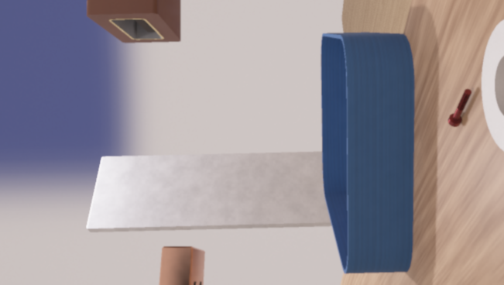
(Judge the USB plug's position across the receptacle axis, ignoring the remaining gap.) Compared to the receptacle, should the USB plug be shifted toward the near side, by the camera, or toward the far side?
Toward the far side, 2.9 mm.
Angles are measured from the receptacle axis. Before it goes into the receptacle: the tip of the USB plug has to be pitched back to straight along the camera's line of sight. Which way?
Toward the lens
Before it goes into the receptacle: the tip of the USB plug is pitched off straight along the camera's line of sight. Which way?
Away from the lens
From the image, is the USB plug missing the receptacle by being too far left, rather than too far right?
No
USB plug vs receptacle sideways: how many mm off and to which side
7.4 mm, right
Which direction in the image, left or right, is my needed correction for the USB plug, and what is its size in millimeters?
Left, 7.4 mm
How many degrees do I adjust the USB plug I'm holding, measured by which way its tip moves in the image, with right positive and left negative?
-4°
